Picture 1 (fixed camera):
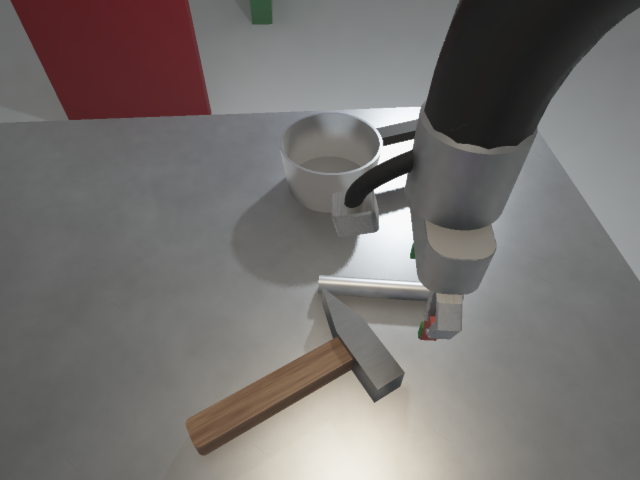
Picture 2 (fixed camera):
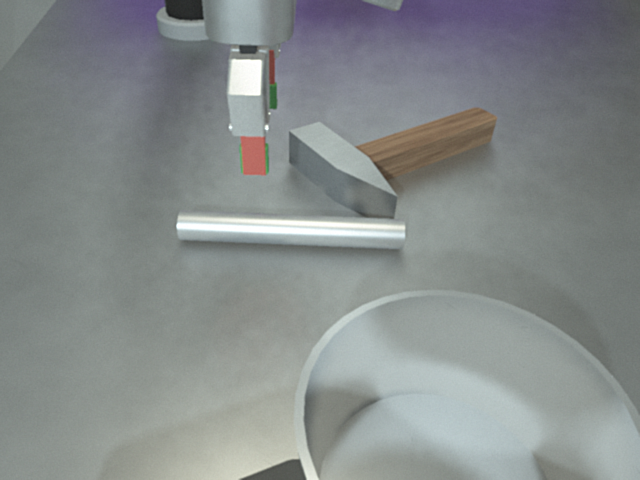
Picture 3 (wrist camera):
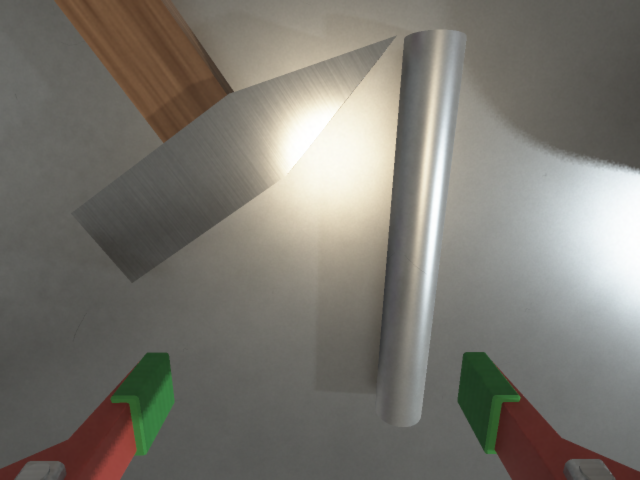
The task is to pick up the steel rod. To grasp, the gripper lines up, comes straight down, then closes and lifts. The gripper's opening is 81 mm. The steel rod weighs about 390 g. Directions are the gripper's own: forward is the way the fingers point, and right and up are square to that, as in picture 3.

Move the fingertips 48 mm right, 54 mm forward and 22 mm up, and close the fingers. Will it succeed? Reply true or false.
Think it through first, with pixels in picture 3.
Open fingertips: (335, 249) and (532, 249)
Their height above the table: 5 mm
Way in: clear.
The fingers overlap it by 15 mm from their tips.
Width at the pads: 20 mm
Once gripped, the pads press on it head-on.
Weight: about 390 g
Center of mass: (413, 249), 1 mm horizontally from the middle of where it's gripped
The pads can hold that.
Answer: true

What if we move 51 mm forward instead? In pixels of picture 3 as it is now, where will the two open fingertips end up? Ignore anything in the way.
(219, 300) and (413, 300)

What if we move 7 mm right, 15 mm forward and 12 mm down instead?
(213, 382) and (458, 381)

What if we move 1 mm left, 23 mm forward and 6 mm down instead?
(197, 351) and (430, 351)

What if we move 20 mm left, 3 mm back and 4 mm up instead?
(95, 372) and (393, 371)

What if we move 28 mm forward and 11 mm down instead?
(205, 355) and (427, 354)
